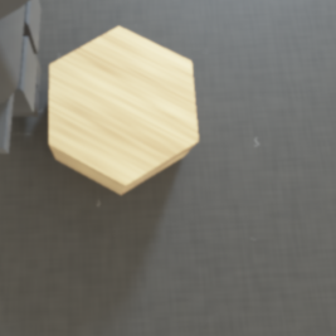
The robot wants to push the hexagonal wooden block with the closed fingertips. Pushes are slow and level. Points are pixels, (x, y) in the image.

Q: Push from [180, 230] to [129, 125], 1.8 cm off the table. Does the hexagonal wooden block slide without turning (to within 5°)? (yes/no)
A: yes
